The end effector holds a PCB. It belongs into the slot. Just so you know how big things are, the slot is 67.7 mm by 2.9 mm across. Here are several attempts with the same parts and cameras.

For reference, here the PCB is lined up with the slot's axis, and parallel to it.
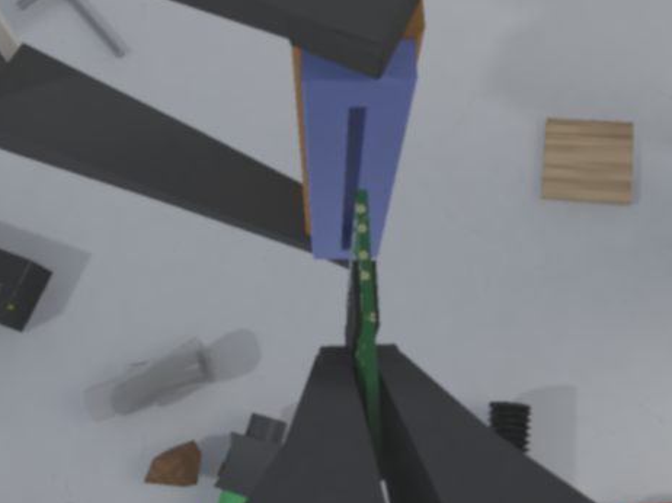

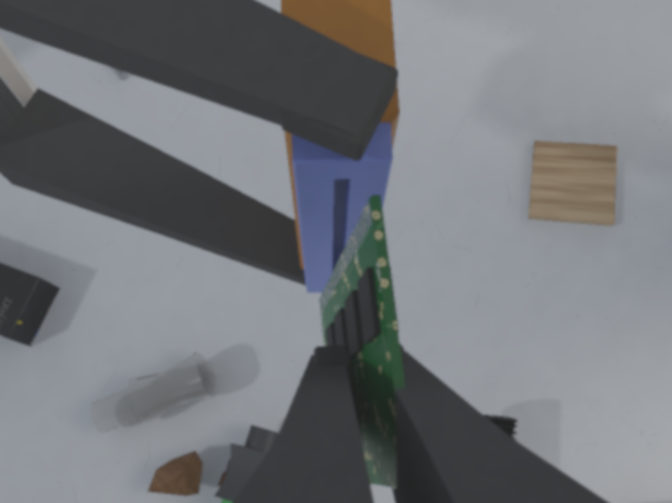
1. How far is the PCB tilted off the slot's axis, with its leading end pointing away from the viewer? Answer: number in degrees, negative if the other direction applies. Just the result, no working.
-3
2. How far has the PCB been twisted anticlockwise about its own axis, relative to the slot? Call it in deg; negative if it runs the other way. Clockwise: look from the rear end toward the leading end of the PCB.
-7
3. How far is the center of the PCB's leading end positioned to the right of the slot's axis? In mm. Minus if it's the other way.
1
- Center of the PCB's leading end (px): [342, 258]
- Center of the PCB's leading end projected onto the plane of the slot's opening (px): [340, 212]
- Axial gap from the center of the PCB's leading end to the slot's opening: 10 mm

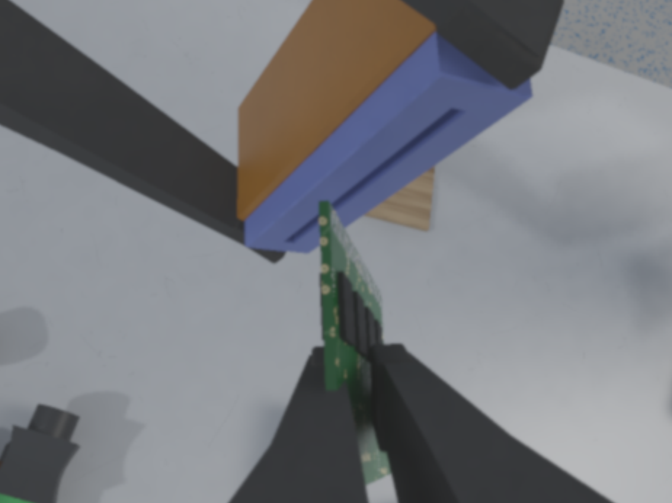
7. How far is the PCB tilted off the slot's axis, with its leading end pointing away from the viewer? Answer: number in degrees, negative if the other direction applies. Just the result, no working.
-2
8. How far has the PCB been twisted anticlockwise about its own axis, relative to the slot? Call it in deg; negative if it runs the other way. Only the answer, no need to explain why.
37
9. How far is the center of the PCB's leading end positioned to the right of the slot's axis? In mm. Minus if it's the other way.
0
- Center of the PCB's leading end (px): [357, 257]
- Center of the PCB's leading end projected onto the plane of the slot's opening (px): [354, 195]
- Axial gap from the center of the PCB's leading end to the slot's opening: 13 mm

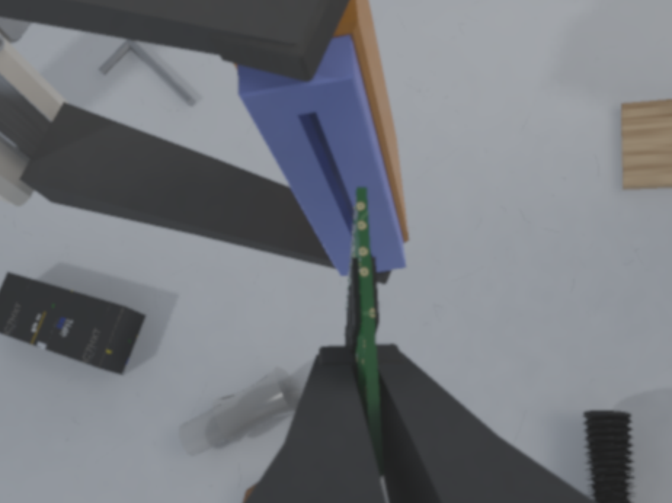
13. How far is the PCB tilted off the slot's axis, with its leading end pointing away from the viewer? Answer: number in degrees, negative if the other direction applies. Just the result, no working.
-2
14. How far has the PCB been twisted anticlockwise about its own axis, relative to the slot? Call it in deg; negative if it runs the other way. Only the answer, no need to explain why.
-11
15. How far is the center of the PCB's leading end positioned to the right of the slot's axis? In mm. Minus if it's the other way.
1
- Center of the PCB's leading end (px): [353, 259]
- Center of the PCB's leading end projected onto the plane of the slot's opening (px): [349, 213]
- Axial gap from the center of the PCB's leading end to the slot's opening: 10 mm

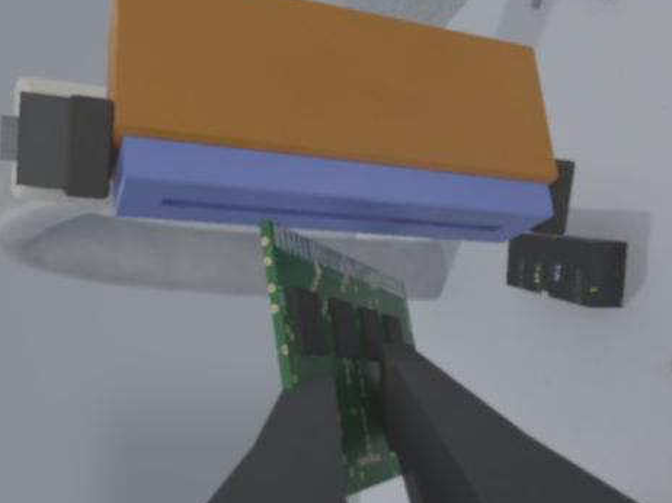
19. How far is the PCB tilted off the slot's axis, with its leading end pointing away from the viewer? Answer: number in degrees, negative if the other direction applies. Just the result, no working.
-3
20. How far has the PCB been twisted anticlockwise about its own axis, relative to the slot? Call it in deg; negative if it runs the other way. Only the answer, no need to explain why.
-44
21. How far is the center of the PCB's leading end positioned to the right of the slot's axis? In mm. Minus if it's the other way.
-1
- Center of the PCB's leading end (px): [347, 258]
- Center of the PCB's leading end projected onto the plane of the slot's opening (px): [345, 230]
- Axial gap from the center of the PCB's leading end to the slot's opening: 6 mm

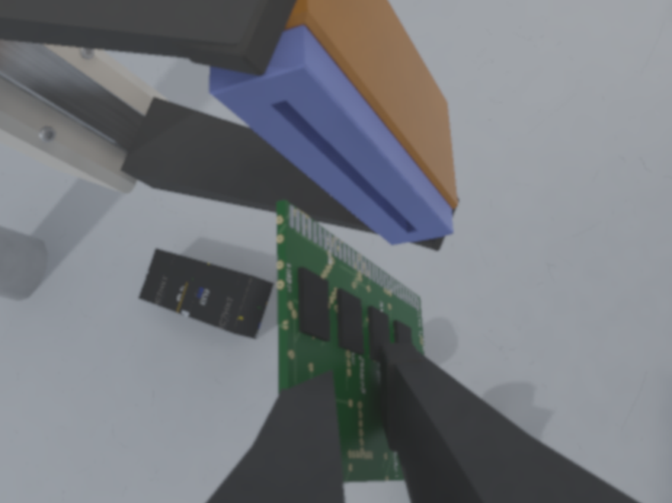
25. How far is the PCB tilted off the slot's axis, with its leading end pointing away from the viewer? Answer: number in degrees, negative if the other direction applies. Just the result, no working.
0
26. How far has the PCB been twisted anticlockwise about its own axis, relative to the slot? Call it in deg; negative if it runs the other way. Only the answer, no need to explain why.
0
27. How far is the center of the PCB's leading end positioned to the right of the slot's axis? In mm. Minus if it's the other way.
0
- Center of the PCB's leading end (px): [363, 258]
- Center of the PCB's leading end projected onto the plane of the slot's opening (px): [359, 180]
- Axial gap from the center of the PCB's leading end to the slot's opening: 17 mm

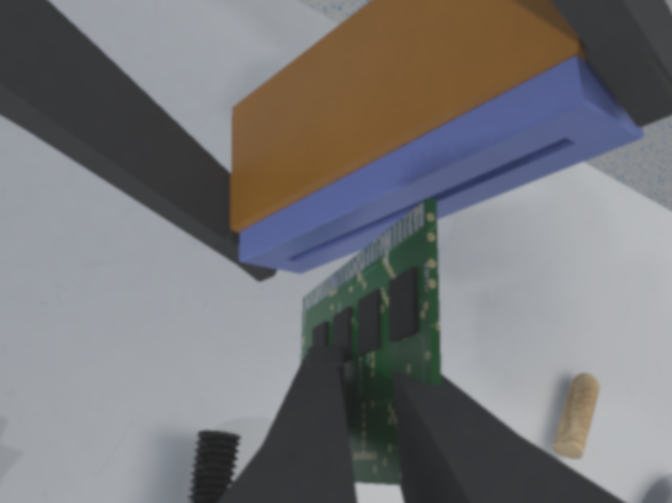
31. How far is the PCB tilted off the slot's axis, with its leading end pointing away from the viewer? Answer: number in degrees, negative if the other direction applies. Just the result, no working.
-1
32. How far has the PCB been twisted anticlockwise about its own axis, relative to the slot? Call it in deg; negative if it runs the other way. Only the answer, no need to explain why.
22
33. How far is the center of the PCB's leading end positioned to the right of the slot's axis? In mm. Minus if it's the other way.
-10
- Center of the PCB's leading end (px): [354, 258]
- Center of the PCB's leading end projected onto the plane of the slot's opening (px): [353, 235]
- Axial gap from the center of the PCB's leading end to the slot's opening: 5 mm

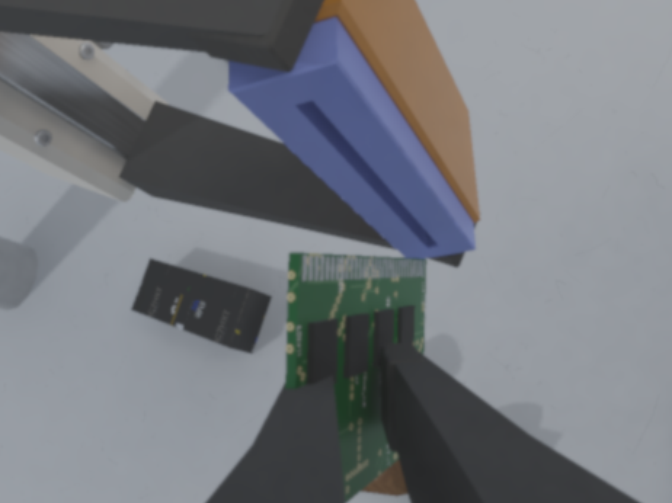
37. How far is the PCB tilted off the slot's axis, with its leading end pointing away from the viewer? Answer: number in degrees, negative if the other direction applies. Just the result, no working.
-19
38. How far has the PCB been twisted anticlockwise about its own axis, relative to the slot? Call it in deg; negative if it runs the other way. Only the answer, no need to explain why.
-1
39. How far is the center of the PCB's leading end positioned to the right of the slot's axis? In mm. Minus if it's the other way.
-2
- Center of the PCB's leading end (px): [374, 256]
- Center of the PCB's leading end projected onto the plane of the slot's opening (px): [371, 195]
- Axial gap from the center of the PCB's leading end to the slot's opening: 12 mm
